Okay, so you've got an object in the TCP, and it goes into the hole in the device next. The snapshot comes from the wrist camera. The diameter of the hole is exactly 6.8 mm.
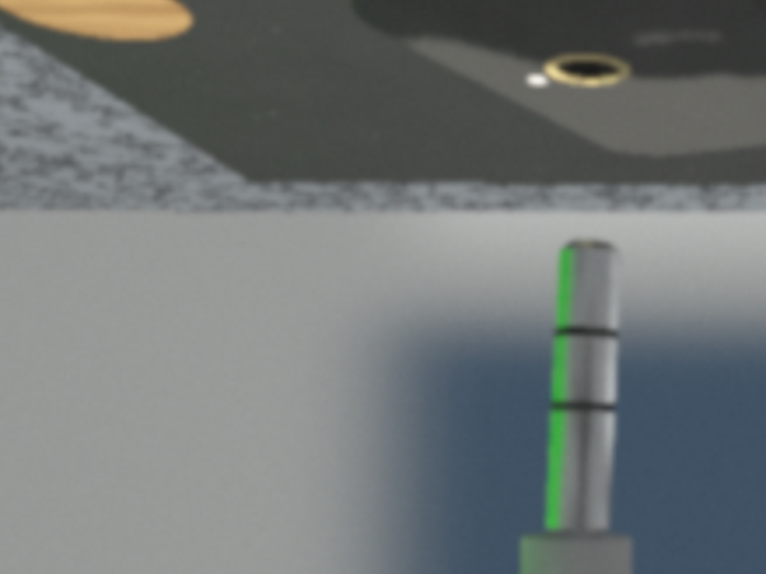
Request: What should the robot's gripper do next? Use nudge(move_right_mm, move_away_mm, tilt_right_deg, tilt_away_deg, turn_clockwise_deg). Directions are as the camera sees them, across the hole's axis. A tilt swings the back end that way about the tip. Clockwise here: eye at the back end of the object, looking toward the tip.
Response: nudge(-0.3, 0.6, 2, 0, 0)
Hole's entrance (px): [588, 69]
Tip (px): [590, 243]
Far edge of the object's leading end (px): [590, 247]
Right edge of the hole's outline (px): [620, 70]
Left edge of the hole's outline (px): [555, 68]
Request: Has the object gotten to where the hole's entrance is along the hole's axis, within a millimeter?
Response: No
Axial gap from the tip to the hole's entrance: 19.0 mm
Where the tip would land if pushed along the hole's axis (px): [591, 67]
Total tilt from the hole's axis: 2°
